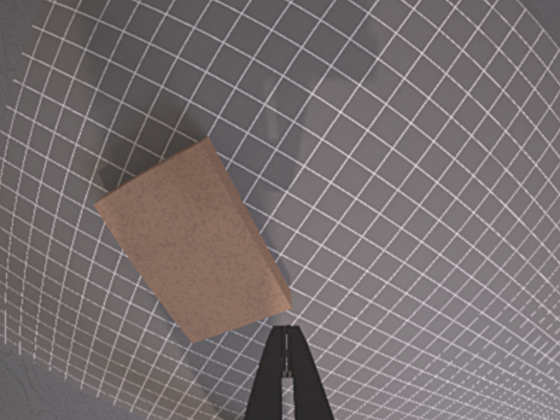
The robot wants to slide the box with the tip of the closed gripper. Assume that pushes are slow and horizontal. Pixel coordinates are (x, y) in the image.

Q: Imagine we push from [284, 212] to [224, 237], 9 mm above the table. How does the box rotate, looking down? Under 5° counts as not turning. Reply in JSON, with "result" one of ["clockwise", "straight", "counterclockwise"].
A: {"result": "straight"}
